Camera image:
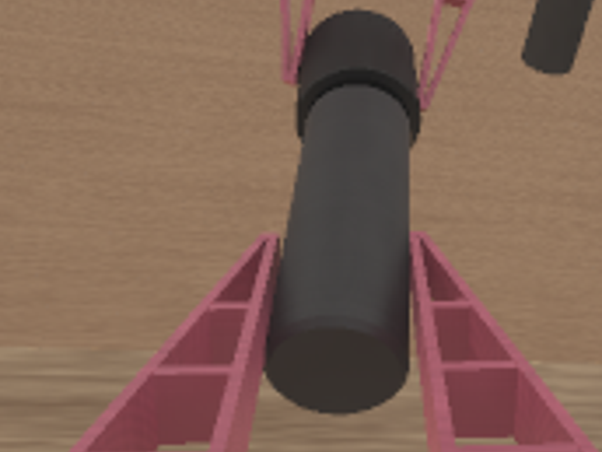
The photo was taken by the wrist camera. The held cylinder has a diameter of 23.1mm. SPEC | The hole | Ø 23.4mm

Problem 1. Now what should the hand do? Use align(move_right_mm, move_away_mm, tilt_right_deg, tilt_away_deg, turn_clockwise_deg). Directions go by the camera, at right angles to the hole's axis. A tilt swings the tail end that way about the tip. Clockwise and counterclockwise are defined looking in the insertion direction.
align(0.0, 1.9, 3, -1, 0)
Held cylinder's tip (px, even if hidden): (358, 127)
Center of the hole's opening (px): (358, 122)
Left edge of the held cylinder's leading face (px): (312, 126)
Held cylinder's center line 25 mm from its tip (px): (351, 196)
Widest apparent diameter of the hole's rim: 102 px
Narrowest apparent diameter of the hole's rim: 86 px
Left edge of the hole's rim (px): (307, 122)
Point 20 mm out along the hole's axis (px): (358, 174)
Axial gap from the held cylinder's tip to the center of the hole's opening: 4.9 mm
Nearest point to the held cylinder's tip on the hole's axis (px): (358, 134)
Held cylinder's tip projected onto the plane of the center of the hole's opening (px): (358, 115)
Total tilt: 3°
